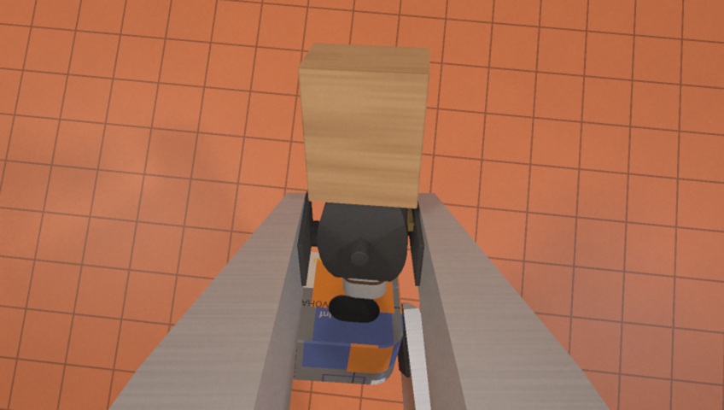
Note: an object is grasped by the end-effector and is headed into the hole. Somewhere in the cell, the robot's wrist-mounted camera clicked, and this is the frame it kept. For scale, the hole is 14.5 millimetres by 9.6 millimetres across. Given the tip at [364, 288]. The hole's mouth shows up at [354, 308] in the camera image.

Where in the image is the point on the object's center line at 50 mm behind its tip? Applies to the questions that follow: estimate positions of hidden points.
[366, 132]

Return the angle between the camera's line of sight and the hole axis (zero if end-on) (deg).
41.9°

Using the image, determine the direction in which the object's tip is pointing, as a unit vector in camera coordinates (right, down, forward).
[-0.01, 0.80, 0.60]

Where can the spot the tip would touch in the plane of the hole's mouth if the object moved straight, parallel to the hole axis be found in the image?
[362, 298]

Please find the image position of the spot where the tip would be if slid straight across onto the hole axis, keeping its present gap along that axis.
[355, 298]

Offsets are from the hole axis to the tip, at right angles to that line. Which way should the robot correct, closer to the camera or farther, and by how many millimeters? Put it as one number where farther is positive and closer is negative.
-4 mm

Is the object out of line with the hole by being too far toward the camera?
No

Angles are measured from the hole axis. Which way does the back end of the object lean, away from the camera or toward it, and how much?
Toward the camera, 1.6 degrees.

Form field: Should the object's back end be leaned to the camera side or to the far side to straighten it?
The back end should be leaned 1.6° to the far side.

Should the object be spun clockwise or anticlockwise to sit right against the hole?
anticlockwise

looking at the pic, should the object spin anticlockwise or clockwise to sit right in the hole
anticlockwise

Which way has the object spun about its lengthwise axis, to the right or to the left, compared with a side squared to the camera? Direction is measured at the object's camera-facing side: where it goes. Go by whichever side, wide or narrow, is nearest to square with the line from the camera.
left

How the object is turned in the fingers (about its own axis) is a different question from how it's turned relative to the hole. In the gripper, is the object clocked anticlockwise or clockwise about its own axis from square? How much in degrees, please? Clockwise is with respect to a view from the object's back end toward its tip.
clockwise, 6.4°

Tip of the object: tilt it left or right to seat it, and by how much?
Left by 6.6°

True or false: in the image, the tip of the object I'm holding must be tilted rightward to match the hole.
False

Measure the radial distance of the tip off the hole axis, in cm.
0.5 cm
